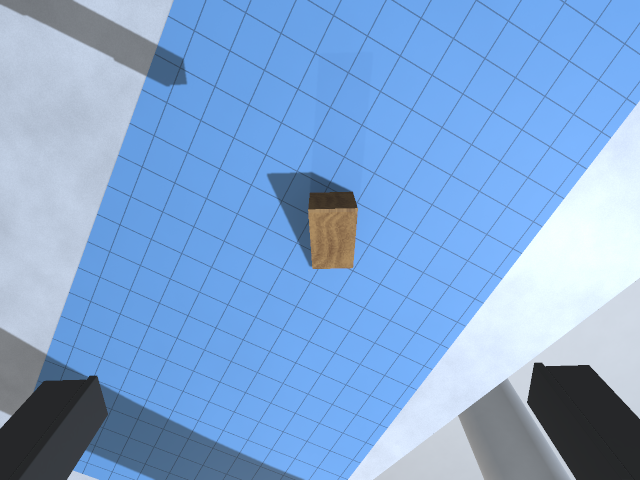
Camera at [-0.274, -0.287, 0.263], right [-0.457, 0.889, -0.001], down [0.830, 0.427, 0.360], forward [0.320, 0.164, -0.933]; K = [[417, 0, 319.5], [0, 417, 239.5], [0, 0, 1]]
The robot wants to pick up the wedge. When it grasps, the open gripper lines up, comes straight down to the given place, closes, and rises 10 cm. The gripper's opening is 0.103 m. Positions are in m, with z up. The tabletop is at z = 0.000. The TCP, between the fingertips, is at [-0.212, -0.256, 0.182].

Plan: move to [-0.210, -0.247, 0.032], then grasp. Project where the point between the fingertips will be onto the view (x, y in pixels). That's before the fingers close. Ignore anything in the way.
[330, 217]

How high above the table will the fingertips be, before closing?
0.032 m

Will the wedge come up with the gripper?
Yes.

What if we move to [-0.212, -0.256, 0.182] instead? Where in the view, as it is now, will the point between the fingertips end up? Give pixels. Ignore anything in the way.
[317, 389]

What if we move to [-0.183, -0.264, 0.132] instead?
[264, 342]

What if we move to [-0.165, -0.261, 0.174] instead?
[228, 477]

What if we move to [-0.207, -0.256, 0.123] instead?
[311, 288]

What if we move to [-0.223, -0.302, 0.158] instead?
[184, 232]

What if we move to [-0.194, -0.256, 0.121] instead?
[296, 312]

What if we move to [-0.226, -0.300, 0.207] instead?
[110, 327]
